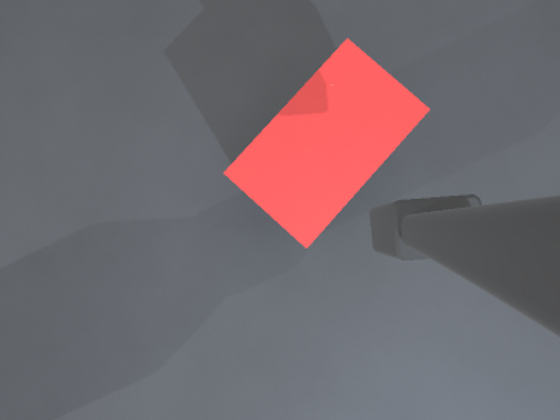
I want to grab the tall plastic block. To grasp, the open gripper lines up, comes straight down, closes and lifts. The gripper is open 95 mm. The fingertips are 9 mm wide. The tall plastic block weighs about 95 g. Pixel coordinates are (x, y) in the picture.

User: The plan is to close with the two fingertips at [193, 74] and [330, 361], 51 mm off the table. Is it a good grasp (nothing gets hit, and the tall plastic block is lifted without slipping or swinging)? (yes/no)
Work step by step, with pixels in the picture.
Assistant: Way in: clear.
The fingers overlap it by 25 mm from their tips.
They meet a corner or a slope.
That's too steep for friction to hold.
Answer: no
